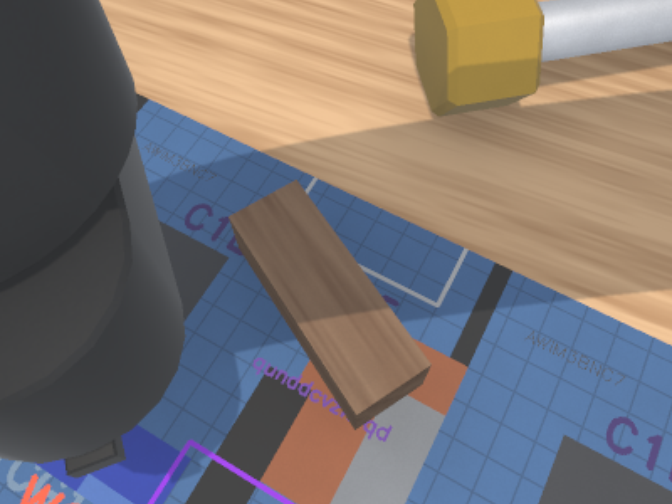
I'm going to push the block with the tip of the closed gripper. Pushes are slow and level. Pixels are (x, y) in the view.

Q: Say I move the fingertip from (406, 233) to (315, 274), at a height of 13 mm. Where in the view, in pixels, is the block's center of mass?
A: (324, 300)

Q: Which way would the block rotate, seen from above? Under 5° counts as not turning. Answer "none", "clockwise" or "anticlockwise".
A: anticlockwise
